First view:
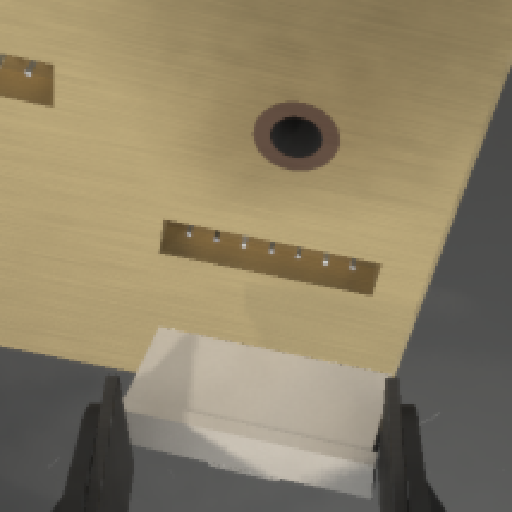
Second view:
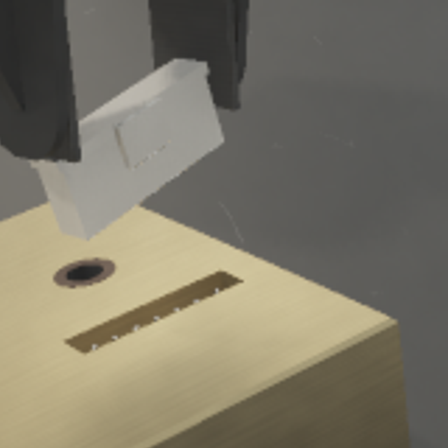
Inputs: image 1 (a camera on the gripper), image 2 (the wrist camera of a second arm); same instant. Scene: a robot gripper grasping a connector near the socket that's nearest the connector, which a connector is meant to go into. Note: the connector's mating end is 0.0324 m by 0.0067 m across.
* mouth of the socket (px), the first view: (269, 258)
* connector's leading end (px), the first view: (274, 364)
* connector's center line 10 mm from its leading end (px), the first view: (253, 422)
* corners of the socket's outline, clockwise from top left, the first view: (163, 219), (382, 263), (371, 296), (159, 252)
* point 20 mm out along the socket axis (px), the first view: (250, 360)
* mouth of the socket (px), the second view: (155, 310)
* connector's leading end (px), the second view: (145, 187)
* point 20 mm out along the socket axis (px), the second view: (134, 202)
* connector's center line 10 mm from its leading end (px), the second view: (128, 134)
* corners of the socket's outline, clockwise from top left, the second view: (62, 341), (220, 269), (245, 281), (84, 354)
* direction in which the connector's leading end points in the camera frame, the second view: [0.25, 0.75, 0.61]
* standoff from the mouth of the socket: 21.2 mm
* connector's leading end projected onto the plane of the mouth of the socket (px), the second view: (166, 300)
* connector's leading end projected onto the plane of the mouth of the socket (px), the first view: (293, 255)
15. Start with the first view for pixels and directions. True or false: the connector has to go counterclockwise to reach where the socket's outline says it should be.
False.
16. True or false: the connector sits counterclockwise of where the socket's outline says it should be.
True.
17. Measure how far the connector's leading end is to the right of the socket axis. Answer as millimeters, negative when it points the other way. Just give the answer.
3.4
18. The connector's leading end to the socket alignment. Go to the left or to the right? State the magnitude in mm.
3.4 mm left
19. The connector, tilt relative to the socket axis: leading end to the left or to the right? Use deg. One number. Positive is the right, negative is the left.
9
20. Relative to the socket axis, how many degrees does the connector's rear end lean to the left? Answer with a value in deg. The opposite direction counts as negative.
9
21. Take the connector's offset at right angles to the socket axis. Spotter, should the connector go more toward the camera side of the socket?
No
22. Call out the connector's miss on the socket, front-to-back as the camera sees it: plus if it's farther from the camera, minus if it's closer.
-1.4 mm
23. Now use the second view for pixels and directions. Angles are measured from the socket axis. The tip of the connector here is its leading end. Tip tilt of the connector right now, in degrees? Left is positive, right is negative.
-7°
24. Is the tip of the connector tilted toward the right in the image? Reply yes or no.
yes
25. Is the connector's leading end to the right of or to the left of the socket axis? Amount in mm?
2.1 mm right
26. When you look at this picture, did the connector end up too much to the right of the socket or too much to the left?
right
